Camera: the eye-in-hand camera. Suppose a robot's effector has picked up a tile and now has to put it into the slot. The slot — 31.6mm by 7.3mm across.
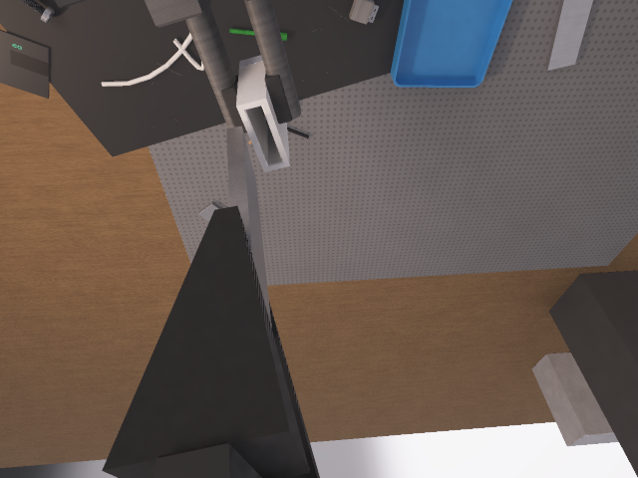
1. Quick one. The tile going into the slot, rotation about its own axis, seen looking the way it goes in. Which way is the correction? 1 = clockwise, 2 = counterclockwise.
2

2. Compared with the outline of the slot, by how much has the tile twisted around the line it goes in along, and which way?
Clockwise, 8°.

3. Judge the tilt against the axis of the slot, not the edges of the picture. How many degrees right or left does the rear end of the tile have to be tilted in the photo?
4° left.

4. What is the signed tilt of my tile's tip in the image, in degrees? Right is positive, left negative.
-4°

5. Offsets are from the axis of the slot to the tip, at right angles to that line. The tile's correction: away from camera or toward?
Toward the camera.

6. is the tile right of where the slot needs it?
no

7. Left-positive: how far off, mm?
10.6 mm
